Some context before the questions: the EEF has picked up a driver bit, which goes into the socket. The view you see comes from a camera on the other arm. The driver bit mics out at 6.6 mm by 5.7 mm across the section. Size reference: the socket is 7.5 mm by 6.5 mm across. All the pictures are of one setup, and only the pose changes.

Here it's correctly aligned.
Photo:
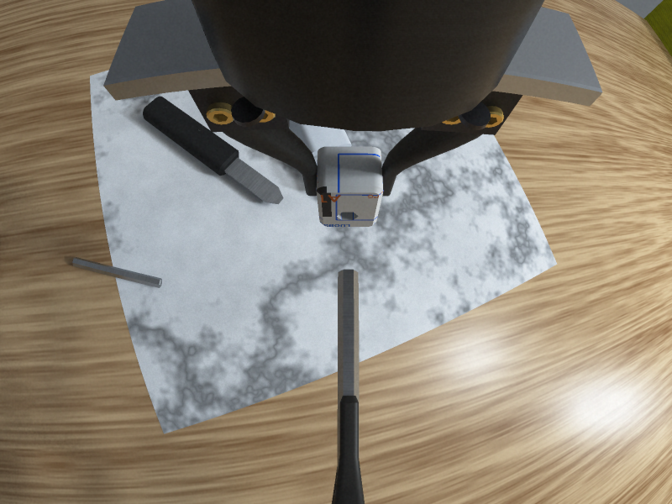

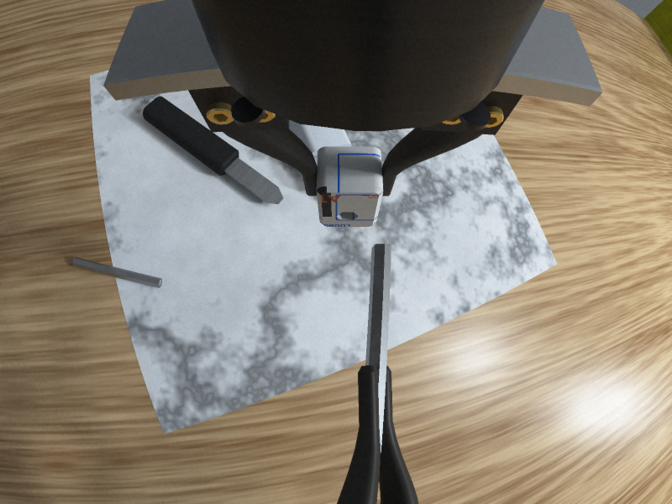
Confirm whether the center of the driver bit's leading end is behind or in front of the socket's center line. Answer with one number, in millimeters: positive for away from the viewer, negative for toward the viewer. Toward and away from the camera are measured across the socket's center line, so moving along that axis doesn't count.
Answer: 1.8

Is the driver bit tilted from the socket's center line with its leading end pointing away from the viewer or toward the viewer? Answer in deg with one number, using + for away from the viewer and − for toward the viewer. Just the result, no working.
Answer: 3.2
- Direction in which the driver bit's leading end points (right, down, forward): [0.08, -0.92, 0.38]
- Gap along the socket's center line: 10.6 mm

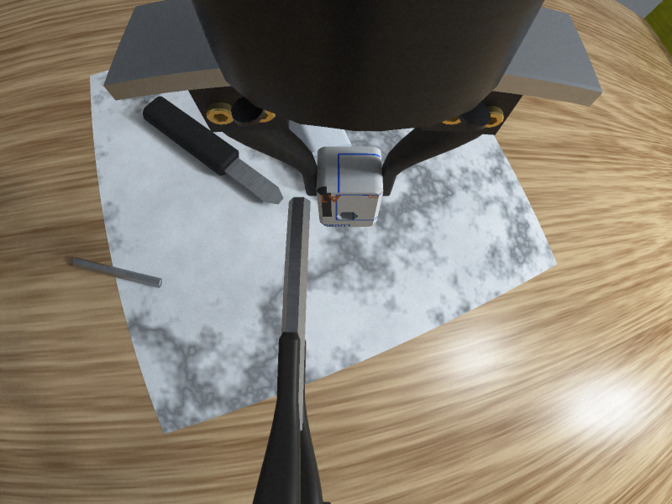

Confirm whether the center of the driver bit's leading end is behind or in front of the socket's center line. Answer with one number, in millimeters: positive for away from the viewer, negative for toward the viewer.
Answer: -16.1

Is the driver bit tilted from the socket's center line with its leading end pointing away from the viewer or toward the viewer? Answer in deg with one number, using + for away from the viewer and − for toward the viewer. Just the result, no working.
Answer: -3.5
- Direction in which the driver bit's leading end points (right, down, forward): [0.02, -0.96, 0.27]
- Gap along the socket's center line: 2.3 mm

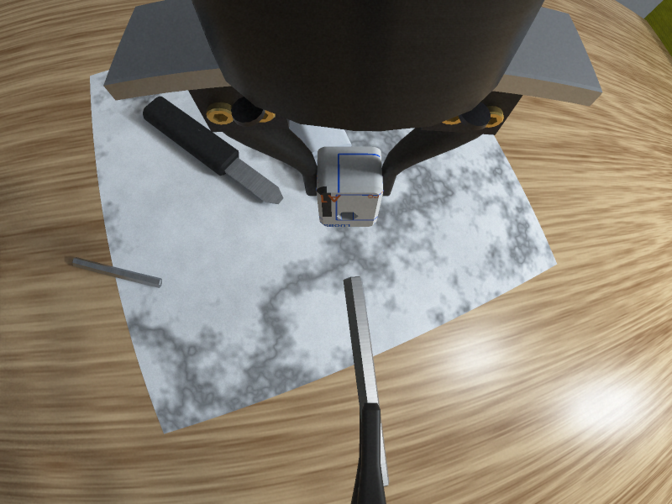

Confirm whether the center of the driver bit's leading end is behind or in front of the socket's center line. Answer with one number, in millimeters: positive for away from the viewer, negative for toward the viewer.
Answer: 0.0

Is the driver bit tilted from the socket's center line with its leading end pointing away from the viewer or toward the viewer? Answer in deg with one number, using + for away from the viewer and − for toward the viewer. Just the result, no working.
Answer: -0.3
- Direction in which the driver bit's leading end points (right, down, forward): [-0.12, -0.94, 0.33]
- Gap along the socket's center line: 22.1 mm
